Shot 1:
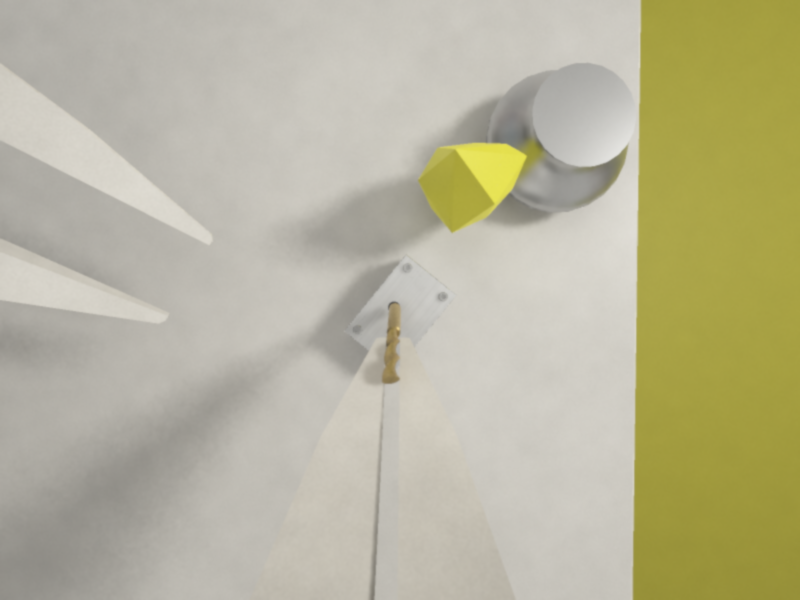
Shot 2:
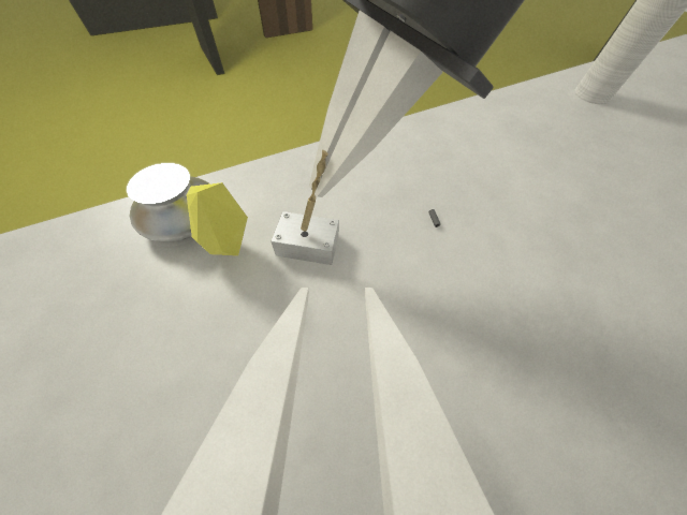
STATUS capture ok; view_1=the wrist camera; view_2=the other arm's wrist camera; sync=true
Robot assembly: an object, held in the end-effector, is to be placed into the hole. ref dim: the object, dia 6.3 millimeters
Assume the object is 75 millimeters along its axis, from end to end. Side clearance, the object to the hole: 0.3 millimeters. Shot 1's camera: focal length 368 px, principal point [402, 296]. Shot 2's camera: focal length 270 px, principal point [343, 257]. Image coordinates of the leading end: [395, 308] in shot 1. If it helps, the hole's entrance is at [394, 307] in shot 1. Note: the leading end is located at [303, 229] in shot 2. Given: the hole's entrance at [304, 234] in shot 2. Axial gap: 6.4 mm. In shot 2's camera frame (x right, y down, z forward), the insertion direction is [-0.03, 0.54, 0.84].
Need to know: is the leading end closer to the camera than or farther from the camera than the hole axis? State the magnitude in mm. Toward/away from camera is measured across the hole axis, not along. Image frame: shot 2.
Farther, 0.7 mm
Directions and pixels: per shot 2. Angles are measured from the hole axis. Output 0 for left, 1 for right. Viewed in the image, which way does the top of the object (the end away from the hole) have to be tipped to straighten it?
0
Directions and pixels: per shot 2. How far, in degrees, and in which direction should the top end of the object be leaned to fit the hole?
16.7° to the left
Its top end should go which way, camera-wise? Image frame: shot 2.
Toward the camera.
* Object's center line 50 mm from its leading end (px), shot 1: [392, 348]
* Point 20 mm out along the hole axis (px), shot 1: [393, 308]
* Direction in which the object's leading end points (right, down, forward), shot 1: [0.00, -0.29, 0.96]
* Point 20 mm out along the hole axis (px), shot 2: [302, 219]
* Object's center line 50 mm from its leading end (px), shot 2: [316, 182]
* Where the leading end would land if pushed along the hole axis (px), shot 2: [304, 233]
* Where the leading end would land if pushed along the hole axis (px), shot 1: [395, 308]
